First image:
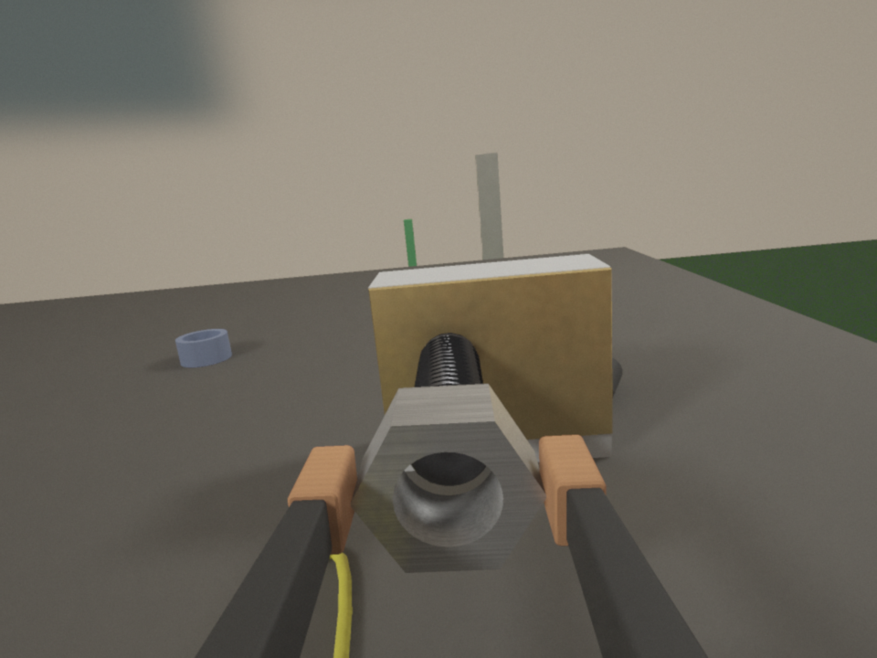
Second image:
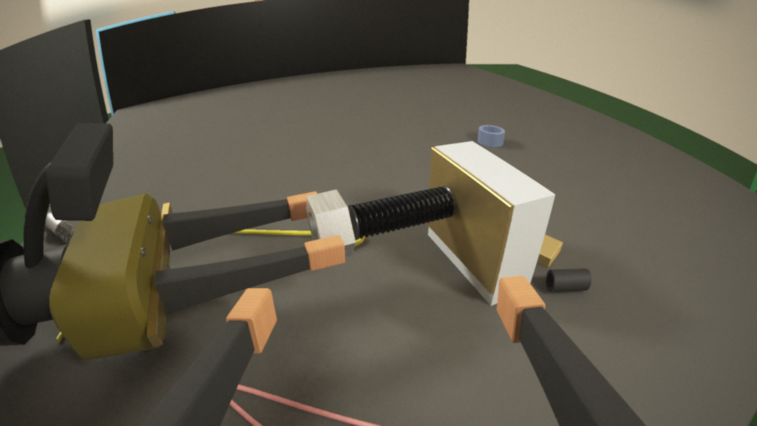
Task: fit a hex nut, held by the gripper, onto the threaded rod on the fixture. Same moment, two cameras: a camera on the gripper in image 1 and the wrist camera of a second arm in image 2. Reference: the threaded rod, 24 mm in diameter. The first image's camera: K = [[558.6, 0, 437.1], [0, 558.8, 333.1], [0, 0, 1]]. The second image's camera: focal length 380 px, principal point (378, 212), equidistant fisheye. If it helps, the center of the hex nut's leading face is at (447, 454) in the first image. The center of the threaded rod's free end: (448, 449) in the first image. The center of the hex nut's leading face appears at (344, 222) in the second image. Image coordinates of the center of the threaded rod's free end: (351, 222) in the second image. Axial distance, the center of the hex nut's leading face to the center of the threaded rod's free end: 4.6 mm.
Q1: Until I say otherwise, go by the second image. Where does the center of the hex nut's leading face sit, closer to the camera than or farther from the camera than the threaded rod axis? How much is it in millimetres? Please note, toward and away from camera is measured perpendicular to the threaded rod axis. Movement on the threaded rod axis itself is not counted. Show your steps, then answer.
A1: The second image: leading end at (344, 222), threaded rod at (351, 222)
The first image: leading end at (447, 454), threaded rod at (448, 449)
Let g be the gap along the axis, d the offset away from the second image's camera, and s the offset downward in the second image
s ≈ -1.0 mm
In the second image it looks 4.4 mm out along the axis: 0.97 g + 0.25 d = 4.4
In the first image it looks -0.3 mm across the axis (right is positive): -0.77 d + 0.64 s = -0.3
Solving: g = 4.6 mm, d = -0.4 mm
Answer: 0.4 mm closer
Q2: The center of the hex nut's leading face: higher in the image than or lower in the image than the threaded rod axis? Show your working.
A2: Leading end at (344, 222), threaded rod at (351, 222)
Gap along the axis ≈ 4.6 mm
Pushed straight on, it lands at (351, 221)
Its miss has a component of 1.5 px up in the image
Scale that way ≈ 1.53 px/mm
Offset = 1.5 / 1.53 = 1.0 mm
Answer: Higher
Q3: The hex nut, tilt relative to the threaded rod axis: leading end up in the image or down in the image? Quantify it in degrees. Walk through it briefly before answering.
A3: Leading end at (344, 222)
20 mm back along its center line: (314, 230)
If it were straight, that would be at (314, 229)
The difference has a component of 0.9 px down in the image
At about 1.57 px/mm, that's 0.9 / 1.57 = 0.6 mm
Its back end leans asin(0.6 / 20) = 2° that way, so its leading end points up in the image
Answer: 2° up
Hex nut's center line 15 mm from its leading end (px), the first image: (447, 487)
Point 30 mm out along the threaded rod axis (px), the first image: (448, 515)
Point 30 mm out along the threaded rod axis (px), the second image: (306, 232)
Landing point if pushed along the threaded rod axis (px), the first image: (447, 445)
